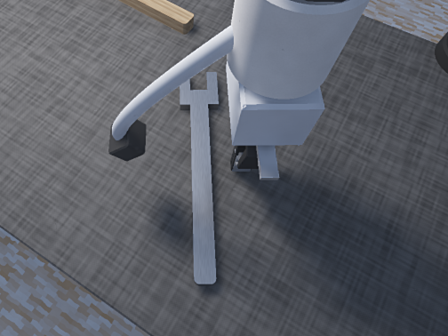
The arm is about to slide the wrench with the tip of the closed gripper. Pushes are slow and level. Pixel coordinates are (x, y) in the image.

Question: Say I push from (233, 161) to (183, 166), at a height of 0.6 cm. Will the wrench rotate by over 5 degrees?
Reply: Yes
